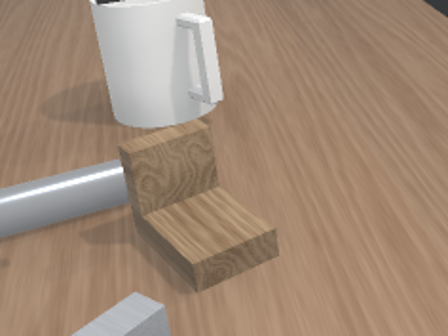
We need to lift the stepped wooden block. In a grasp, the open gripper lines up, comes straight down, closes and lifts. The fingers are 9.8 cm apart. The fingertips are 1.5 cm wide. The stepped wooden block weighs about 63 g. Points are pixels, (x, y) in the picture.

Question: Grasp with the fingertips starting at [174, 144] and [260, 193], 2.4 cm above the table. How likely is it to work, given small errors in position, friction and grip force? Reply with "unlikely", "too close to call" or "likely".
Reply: too close to call
